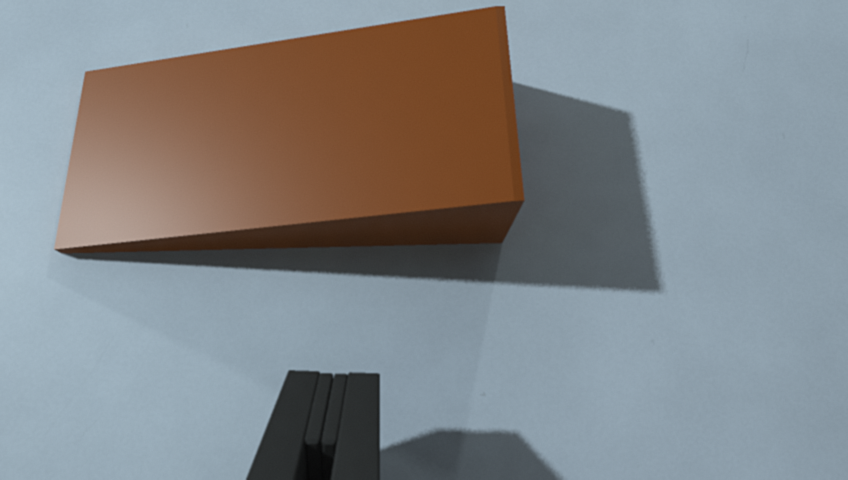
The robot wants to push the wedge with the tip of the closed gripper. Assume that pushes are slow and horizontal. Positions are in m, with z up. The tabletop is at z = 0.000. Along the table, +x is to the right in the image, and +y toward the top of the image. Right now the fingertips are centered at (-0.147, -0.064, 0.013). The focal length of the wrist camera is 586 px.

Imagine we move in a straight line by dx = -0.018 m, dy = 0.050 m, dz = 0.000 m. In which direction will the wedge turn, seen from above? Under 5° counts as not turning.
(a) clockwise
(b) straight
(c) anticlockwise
a

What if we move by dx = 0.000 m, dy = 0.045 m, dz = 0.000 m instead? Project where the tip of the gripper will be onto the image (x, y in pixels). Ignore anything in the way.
(345, 196)

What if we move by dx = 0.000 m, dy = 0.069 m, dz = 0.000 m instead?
(350, 98)
